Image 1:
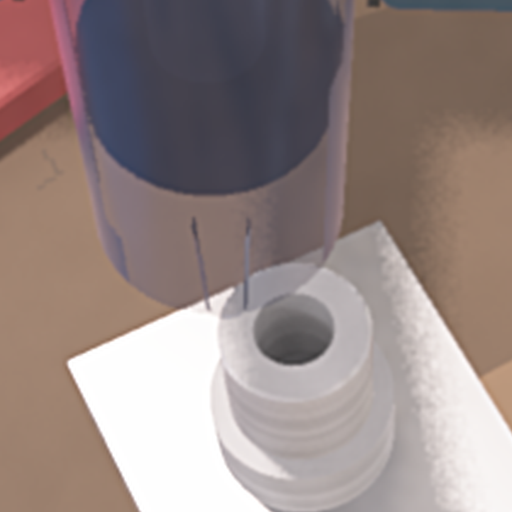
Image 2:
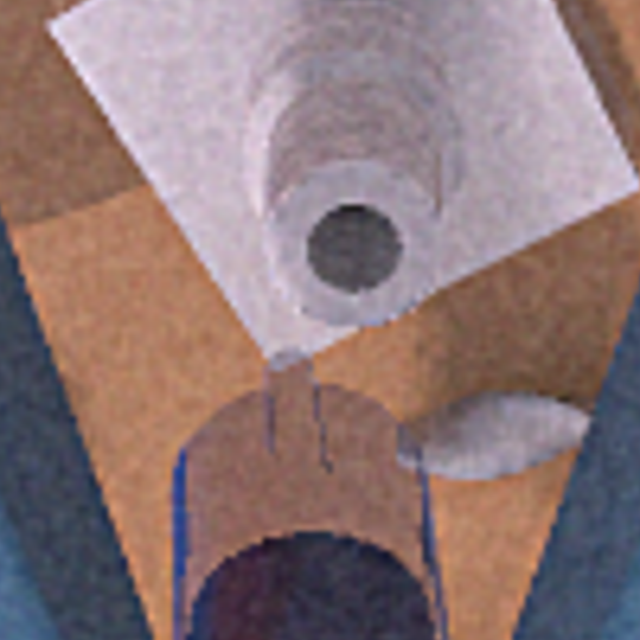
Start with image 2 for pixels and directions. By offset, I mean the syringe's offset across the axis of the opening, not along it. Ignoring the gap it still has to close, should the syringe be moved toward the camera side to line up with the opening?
Yes
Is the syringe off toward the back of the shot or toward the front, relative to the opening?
Toward the back
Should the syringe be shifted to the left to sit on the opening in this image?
No
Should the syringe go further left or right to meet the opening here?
right
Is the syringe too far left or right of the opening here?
left
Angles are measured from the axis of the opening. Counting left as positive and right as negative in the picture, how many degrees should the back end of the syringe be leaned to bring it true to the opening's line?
3°
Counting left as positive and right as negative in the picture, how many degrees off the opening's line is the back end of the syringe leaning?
-3°
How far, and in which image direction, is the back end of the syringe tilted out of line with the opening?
3° to the right
